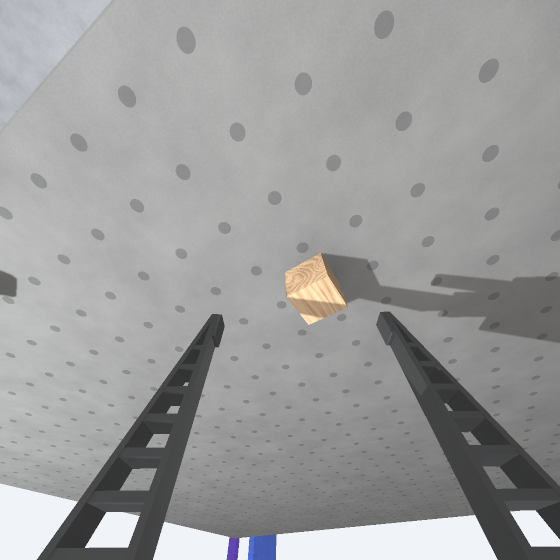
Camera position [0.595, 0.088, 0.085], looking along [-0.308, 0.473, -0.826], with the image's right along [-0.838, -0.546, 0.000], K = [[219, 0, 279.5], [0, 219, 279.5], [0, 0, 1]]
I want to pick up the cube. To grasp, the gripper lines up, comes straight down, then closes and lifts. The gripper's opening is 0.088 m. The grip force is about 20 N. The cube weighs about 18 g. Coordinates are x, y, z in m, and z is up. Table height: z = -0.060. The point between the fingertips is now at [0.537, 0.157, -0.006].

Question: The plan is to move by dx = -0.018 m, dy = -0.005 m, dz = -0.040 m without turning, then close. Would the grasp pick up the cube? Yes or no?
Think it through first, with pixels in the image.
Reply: Open fingertips: [260, 286] and [379, 285]
Their height above the table: 0.014 m
Way in: clear.
The fingers overlap it by 0.017 m from their tips.
Width at the pads: 0.040 m
Once gripped, the pads press on it about 10° from head-on.
Weight: about 18 g
Center of mass: [314, 288], 0.003 m horizontally from the middle of where it's gripped
The pads can hold that.
Answer: Yes
